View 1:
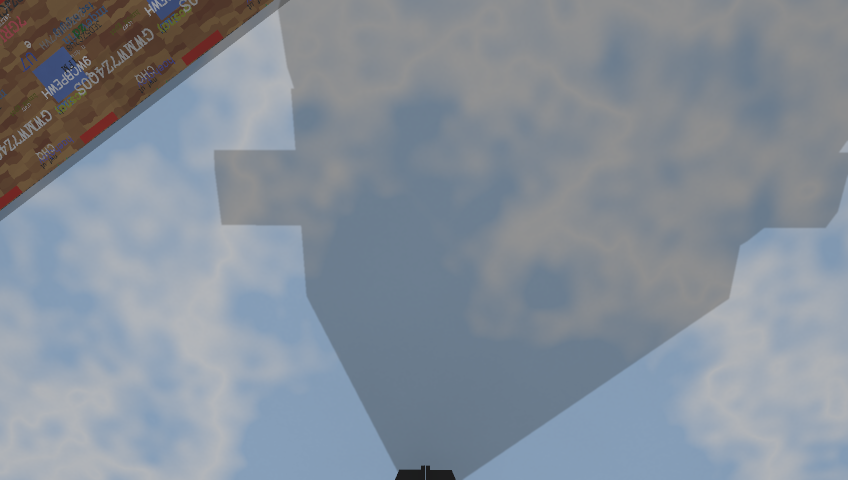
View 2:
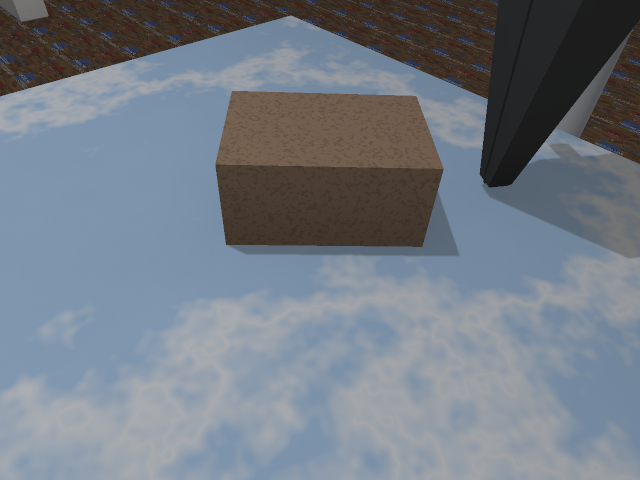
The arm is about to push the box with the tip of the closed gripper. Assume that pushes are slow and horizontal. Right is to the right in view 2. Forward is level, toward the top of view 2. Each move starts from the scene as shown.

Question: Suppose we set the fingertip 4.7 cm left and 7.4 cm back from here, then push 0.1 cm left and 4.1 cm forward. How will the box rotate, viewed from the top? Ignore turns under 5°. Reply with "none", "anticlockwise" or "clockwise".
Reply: anticlockwise

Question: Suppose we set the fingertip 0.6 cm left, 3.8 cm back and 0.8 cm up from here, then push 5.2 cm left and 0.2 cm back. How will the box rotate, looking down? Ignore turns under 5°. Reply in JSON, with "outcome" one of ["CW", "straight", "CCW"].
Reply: {"outcome": "CW"}

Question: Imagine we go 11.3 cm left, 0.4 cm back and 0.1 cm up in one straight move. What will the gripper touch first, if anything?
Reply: The box

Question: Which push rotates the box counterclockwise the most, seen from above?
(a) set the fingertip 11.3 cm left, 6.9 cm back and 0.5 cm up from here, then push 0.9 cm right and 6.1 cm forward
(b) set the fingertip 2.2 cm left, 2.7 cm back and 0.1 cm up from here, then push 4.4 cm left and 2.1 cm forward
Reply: (b)

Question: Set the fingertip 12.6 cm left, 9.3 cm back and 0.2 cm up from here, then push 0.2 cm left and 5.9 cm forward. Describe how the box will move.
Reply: It slides, and turns clockwise by about 25° (seen from above).

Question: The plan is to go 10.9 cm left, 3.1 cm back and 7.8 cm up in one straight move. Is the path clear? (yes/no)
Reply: no

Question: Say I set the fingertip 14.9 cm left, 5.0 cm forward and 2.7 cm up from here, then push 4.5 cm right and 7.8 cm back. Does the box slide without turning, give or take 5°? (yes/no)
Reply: no

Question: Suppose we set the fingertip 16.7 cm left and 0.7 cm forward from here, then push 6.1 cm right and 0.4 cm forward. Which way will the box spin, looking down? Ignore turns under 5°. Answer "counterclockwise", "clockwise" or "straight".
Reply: clockwise

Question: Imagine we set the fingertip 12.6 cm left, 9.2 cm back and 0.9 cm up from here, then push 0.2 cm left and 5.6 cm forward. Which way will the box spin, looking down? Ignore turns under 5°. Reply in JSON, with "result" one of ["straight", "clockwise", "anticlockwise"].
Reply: {"result": "clockwise"}

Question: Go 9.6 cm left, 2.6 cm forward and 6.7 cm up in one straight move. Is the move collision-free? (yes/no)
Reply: no
